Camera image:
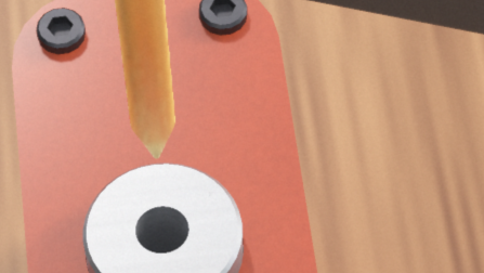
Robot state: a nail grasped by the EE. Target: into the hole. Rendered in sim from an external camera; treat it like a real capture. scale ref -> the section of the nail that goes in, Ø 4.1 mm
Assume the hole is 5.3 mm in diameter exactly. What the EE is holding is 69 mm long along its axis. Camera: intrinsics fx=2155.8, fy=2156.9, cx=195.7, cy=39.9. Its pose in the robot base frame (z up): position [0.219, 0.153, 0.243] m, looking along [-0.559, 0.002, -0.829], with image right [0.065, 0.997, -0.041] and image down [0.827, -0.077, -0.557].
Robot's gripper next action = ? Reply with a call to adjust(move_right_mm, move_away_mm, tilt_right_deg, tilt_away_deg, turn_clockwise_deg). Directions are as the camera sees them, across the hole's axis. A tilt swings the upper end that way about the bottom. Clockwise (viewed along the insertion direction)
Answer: adjust(-0.3, -0.4, 0, 0, 0)

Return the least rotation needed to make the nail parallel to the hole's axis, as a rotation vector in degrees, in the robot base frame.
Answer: [0, 0, 0]

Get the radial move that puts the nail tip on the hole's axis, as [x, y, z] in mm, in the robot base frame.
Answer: [0.4, -0.2, 0.0]

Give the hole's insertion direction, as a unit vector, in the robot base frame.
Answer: [0.00, 0.00, -1.00]
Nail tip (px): (156, 155)
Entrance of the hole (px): (162, 229)
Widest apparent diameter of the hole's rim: 54 px
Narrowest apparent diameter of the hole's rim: 47 px
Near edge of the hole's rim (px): (164, 253)
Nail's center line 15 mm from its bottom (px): (146, 66)
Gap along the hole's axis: 13.4 mm
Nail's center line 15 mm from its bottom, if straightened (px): (146, 66)
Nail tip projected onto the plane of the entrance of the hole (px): (164, 226)
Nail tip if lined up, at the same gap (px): (154, 159)
